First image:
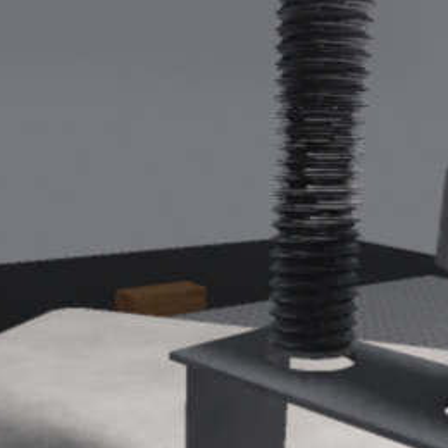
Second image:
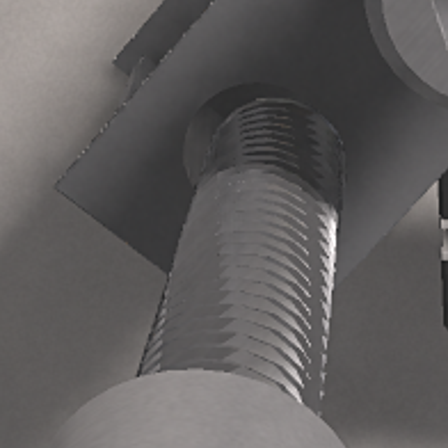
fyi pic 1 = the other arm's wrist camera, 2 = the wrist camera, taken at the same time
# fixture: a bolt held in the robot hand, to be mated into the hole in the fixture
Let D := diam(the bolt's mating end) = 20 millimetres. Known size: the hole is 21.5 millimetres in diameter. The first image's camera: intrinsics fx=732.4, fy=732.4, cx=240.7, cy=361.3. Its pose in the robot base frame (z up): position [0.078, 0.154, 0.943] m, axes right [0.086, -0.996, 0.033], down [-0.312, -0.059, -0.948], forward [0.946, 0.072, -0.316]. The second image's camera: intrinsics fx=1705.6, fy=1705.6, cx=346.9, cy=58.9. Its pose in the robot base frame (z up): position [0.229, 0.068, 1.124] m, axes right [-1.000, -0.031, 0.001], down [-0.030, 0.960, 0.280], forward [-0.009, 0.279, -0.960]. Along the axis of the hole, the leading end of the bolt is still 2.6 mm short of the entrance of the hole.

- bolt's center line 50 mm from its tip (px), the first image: (320, 115)
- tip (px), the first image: (311, 348)
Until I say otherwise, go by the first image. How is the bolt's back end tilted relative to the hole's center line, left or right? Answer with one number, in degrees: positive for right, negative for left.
-1
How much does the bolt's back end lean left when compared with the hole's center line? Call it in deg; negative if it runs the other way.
1
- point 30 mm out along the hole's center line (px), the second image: (246, 232)
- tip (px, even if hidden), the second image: (278, 159)
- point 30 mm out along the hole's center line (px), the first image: (318, 224)
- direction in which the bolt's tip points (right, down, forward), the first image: [-0.01, 0.96, 0.28]
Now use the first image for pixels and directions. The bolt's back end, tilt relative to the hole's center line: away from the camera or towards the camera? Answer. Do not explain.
away
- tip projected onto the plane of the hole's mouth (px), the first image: (310, 359)
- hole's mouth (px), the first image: (309, 355)
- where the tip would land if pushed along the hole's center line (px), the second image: (279, 153)
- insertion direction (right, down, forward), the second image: [0.00, -0.28, 0.96]
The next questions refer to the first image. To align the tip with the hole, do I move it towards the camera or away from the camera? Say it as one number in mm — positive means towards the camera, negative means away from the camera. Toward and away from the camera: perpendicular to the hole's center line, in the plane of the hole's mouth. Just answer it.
-3.1
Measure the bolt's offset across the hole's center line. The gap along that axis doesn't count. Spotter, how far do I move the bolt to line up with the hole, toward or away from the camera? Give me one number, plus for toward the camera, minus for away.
-3.1 mm
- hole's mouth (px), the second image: (257, 153)
